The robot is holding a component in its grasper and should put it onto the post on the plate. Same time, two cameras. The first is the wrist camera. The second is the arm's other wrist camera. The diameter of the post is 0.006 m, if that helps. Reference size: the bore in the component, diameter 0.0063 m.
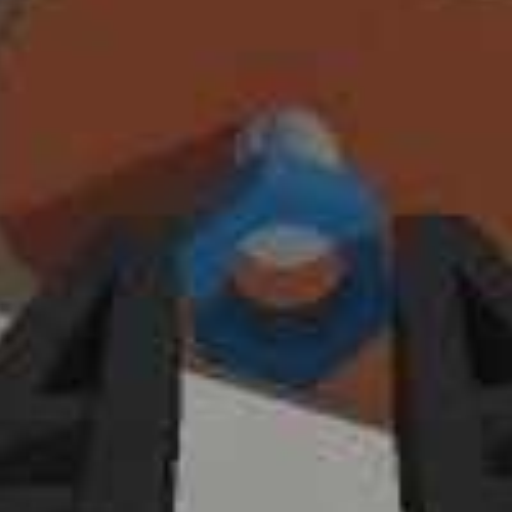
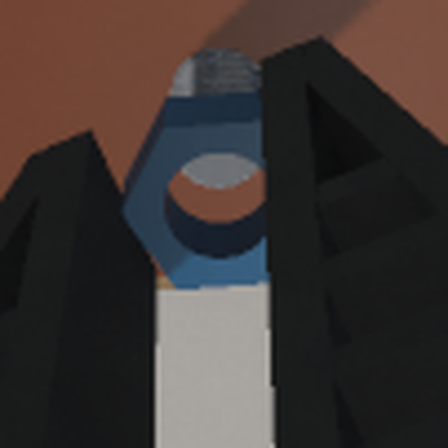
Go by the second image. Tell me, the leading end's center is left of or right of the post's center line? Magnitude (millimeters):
0.0 mm

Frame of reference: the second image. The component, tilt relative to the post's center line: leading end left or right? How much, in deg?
0 degrees

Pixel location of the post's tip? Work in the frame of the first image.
(285,217)

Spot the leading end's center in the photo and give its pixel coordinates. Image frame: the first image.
(285,248)

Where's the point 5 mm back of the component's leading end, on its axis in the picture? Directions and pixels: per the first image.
(285,286)

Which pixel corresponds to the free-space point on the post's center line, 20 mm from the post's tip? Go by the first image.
(286,378)

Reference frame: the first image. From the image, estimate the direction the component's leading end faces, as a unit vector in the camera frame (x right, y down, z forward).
[-0.03, -0.16, 0.99]

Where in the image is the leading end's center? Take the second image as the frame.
(220,171)

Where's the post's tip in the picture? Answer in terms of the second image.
(219,143)

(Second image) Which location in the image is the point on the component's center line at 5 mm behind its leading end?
(220,205)

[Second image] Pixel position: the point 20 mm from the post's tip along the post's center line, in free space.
(221,288)

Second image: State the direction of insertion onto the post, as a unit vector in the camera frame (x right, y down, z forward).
[-0.03, -0.16, 0.99]

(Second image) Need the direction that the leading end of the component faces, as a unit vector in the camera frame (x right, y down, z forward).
[-0.02, -0.16, 0.99]

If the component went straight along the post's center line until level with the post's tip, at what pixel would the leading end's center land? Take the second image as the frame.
(219,143)

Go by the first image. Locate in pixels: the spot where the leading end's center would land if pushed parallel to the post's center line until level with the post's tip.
(284,217)
